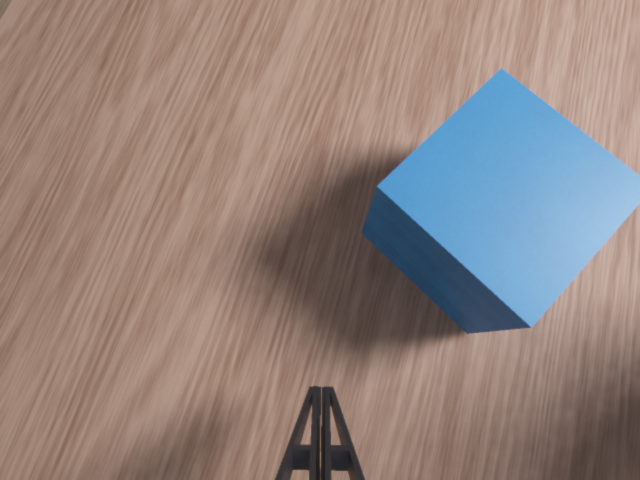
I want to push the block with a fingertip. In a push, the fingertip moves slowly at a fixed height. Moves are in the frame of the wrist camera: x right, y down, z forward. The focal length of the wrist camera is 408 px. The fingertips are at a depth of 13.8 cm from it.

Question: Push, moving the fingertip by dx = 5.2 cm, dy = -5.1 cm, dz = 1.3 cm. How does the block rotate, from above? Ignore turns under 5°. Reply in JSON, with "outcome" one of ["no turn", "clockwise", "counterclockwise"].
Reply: {"outcome": "no turn"}

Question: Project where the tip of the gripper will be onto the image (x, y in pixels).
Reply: (460, 240)

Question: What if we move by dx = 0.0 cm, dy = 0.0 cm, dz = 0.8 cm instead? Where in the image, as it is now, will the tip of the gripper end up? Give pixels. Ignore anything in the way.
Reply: (321, 383)

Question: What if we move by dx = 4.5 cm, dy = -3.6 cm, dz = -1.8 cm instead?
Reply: (475, 290)
